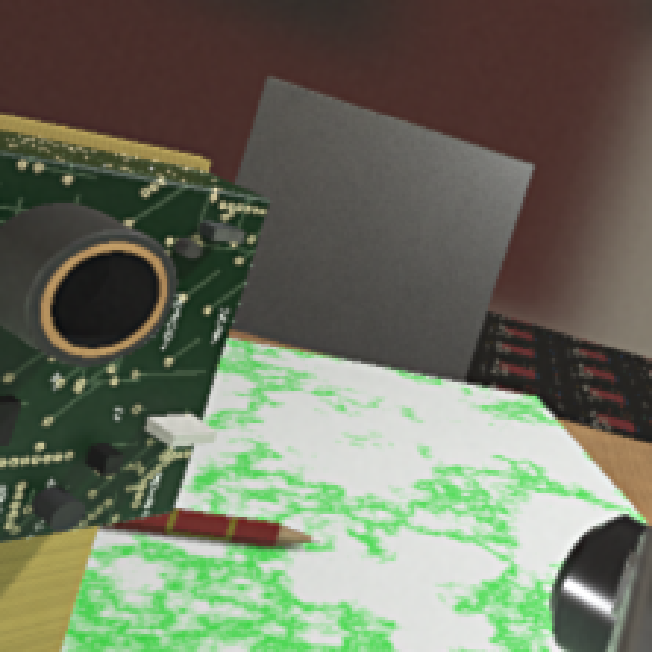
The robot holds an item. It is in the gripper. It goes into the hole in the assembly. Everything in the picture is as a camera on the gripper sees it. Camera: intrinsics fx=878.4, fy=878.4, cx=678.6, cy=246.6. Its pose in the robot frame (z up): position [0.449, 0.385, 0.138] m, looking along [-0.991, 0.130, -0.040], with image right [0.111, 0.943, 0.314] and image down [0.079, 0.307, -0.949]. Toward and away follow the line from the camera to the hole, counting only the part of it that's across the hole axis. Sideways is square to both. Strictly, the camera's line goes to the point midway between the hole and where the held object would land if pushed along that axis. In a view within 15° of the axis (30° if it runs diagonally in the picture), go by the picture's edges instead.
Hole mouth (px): (107, 299)
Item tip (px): (580, 571)
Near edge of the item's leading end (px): (563, 561)
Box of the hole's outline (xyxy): [50, 249, 159, 348]
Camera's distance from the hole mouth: 15.8 cm

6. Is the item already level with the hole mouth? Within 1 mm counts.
No
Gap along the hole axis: 87.7 mm
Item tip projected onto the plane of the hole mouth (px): (126, 309)

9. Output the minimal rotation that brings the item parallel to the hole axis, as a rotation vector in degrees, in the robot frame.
[0, 0, 0]

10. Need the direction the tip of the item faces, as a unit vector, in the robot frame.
[-0.55, -0.84, 0.00]

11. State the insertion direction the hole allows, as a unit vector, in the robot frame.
[-0.55, -0.84, 0.00]

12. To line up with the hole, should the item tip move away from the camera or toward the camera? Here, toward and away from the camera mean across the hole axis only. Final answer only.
Toward
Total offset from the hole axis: 3.5 mm
